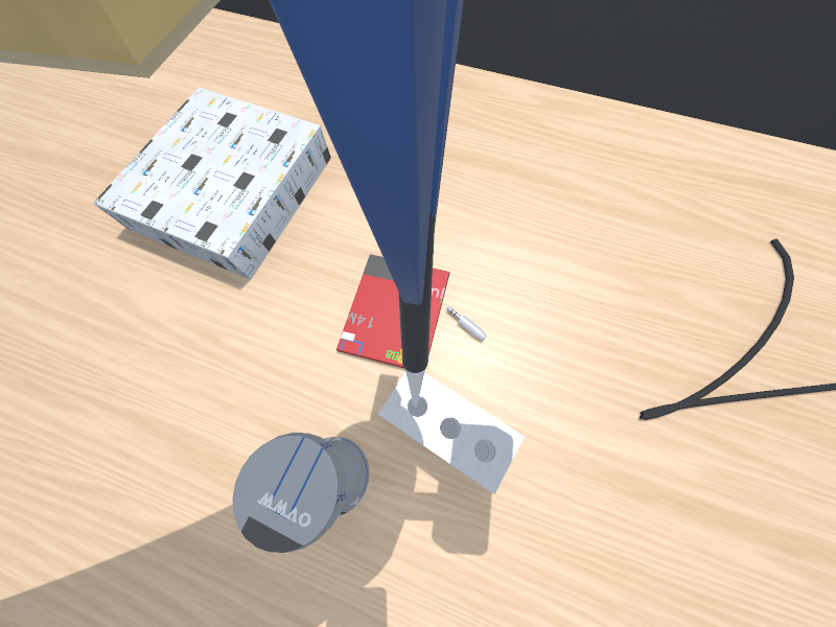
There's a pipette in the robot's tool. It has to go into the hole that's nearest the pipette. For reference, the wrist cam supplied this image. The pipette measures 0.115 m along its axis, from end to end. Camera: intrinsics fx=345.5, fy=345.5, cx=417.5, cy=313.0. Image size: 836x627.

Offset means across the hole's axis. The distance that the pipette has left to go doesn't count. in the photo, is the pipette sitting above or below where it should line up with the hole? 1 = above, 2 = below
2

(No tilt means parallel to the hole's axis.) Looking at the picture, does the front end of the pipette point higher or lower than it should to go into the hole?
lower

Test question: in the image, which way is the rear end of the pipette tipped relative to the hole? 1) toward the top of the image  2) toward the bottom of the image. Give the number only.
1

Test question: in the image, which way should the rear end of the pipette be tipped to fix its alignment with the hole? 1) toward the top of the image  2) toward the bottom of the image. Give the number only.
2
